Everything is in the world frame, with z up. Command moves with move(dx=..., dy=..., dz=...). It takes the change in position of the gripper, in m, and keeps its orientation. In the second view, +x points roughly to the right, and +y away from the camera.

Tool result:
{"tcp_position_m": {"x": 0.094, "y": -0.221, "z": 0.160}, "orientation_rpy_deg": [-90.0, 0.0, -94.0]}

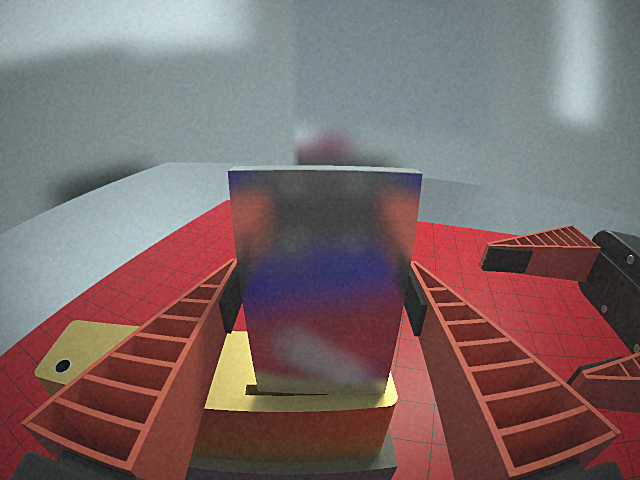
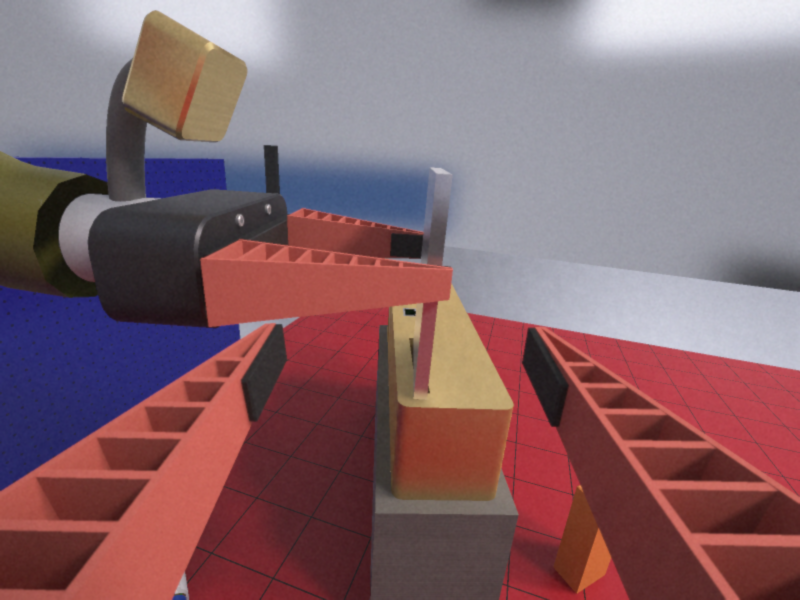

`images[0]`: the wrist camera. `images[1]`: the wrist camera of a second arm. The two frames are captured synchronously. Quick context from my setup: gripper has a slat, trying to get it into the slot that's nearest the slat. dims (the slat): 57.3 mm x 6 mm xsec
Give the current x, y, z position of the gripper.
{"x": 0.094, "y": -0.221, "z": 0.160}

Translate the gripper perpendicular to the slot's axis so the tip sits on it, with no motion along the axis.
move(dx=0.000, dy=0.006, dz=0.000)

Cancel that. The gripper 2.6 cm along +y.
move(dx=0.000, dy=0.026, dz=0.000)
